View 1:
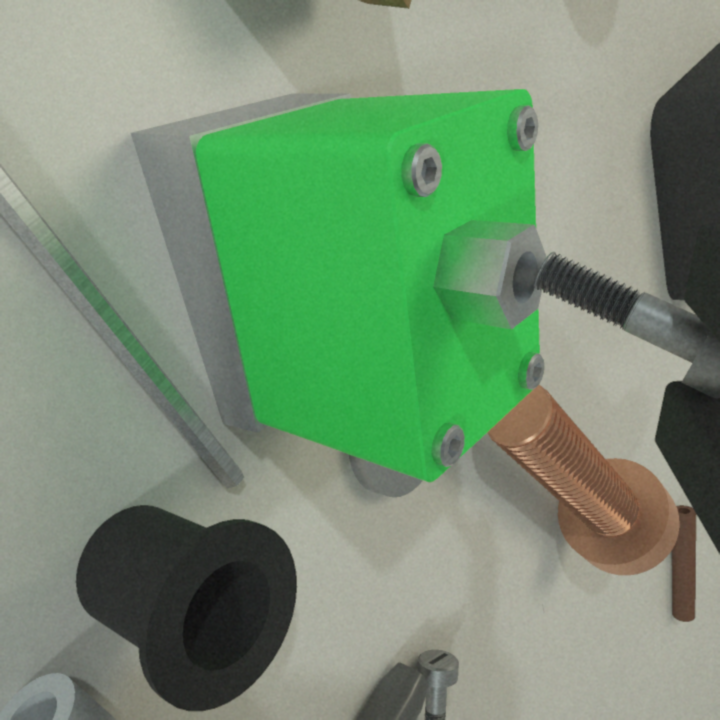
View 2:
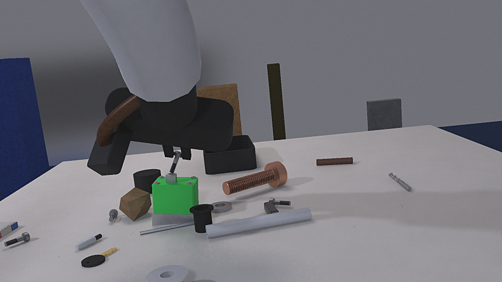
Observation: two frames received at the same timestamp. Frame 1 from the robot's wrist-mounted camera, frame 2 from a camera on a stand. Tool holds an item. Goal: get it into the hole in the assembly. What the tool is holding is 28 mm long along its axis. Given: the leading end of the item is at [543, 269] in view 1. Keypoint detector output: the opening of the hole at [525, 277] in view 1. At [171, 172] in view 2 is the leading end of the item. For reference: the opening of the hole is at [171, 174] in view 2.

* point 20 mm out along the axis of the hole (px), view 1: [673, 296]
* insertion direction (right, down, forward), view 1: [-0.76, -0.18, 0.62]
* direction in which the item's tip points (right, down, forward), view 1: [-0.80, -0.46, 0.37]
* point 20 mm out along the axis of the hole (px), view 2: [170, 158]
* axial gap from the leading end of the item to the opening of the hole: 1 mm
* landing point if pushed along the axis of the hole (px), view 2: [171, 173]
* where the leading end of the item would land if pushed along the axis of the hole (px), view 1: [536, 268]
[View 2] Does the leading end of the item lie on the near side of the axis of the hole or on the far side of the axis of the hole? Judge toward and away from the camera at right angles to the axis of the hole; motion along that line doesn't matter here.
far side
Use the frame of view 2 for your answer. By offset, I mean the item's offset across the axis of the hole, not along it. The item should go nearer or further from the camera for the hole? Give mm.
Nearer, 3 mm.
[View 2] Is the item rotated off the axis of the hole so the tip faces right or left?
left
